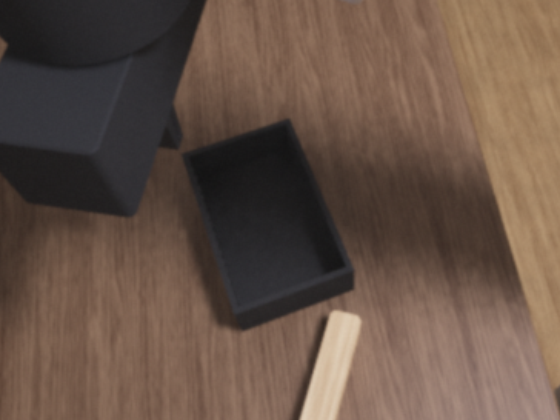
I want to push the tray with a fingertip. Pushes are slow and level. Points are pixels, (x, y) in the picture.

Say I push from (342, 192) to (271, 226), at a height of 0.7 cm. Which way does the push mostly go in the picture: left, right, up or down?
left

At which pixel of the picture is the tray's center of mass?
(267, 224)

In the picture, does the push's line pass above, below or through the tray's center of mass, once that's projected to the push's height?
Through it

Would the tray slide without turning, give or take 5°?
Yes
